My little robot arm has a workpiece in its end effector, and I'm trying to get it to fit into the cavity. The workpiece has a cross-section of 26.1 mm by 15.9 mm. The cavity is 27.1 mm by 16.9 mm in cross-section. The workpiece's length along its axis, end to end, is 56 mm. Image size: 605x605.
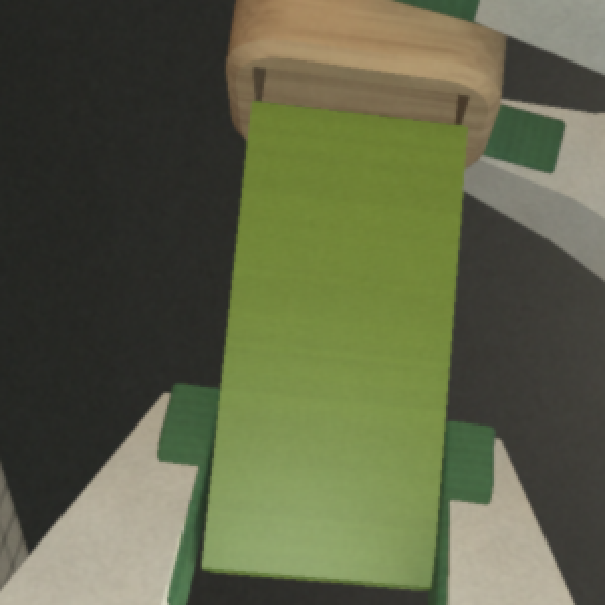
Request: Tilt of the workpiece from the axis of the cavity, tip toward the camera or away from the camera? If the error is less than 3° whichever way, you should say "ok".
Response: toward
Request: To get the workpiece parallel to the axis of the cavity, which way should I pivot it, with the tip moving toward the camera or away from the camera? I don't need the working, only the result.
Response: away
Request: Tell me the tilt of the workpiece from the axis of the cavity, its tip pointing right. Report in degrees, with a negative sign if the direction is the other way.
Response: -1.5
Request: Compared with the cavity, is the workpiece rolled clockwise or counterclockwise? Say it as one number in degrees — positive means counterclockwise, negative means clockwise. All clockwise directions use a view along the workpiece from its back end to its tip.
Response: -1.3
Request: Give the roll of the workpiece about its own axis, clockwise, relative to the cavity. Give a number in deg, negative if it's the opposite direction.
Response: 1.3
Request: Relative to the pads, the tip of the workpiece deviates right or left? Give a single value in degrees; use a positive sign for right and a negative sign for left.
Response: -2.4
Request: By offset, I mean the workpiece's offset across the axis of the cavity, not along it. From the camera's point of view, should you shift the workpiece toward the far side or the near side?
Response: The far side
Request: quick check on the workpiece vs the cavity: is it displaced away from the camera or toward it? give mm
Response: toward the camera, 3.4 mm
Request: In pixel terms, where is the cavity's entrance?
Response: x=358, y=115
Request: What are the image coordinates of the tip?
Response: x=356, y=139
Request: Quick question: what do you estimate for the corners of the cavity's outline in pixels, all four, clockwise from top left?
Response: x=252, y=66, x=469, y=95, x=451, y=158, x=257, y=132
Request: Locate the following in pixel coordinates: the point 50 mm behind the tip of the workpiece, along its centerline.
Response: x=319, y=530
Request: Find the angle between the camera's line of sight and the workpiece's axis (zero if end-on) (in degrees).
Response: 66.6°
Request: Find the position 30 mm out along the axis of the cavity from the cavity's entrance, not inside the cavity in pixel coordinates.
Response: x=331, y=331
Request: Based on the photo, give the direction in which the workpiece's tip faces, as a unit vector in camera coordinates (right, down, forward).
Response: [0.09, -0.99, 0.15]
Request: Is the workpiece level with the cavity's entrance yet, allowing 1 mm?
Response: no
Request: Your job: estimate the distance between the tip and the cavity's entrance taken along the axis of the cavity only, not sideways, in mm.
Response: 5.2 mm
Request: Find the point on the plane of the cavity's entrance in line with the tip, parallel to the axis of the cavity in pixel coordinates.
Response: x=360, y=102
